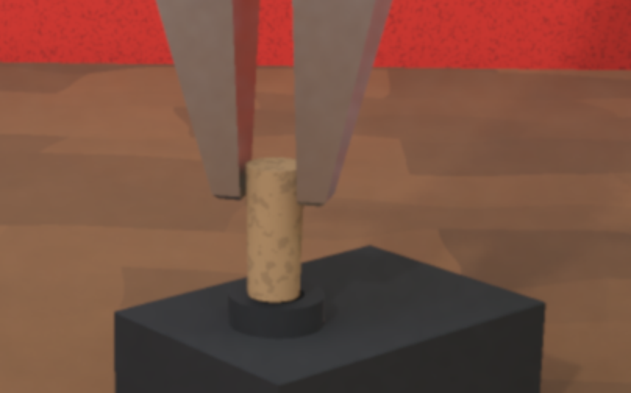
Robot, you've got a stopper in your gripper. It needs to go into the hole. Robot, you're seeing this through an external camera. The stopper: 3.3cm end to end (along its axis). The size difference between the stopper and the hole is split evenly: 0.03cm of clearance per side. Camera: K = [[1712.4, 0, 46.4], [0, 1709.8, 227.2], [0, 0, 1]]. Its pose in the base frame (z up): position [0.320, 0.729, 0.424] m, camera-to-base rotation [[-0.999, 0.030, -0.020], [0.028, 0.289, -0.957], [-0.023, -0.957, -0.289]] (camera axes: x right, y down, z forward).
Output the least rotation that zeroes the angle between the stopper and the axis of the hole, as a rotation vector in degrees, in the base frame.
[-1, 0, 0]

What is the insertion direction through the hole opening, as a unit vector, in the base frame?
[0.00, 0.00, -1.00]

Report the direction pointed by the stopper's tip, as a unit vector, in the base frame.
[0.00, 0.02, -1.00]

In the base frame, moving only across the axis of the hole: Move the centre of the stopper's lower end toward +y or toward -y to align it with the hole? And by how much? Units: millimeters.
4.0 mm -y

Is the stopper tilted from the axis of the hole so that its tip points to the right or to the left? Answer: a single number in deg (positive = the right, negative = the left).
0

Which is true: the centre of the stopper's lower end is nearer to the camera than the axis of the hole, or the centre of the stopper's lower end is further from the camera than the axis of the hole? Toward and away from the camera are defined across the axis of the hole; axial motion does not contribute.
Nearer

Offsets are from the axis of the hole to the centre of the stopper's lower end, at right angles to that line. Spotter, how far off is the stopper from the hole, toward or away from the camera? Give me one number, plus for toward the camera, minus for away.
+4.2 mm
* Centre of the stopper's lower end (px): (273, 293)
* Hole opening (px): (276, 293)
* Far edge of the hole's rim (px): (276, 284)
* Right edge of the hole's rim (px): (305, 294)
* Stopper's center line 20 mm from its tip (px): (274, 217)
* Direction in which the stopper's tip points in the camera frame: [0.02, 0.96, 0.27]
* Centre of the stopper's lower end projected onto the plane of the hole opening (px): (273, 298)
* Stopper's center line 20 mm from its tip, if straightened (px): (274, 217)
